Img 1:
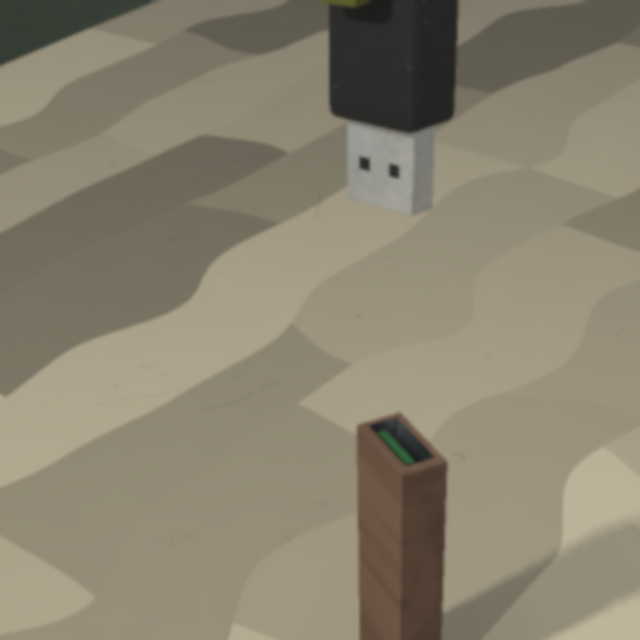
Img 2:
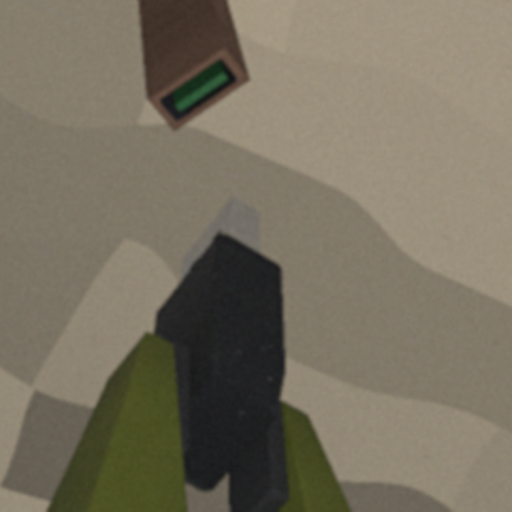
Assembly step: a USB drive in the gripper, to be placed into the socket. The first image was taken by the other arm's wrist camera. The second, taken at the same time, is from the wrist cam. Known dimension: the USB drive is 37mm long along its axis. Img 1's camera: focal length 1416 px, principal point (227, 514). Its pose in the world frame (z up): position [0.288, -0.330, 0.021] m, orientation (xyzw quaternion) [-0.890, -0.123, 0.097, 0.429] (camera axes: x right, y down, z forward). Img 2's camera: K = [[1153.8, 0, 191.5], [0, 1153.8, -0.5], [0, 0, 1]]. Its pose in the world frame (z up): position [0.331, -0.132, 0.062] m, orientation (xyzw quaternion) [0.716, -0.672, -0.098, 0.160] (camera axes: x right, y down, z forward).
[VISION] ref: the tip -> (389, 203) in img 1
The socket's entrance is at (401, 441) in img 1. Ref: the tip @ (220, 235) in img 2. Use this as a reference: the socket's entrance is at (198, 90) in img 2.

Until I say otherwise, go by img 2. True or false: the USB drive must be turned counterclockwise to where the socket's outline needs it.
False
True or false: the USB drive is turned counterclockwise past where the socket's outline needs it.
True
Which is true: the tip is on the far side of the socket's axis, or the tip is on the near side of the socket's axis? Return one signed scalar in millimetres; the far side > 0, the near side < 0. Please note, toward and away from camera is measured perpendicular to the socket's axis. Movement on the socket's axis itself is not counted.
1.9
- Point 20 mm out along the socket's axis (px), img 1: (402, 329)
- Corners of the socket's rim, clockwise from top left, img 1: (367, 425), (396, 416), (435, 457), (405, 466)
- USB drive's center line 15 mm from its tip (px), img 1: (391, 94)
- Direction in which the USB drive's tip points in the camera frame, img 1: [0.04, 0.86, 0.51]
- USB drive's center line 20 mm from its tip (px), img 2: (216, 332)
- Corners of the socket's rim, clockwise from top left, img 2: (157, 100), (221, 57), (239, 80), (176, 122)
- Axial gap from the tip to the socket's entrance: 39.9 mm
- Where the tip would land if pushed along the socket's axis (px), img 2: (197, 101)
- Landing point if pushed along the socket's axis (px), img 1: (388, 439)
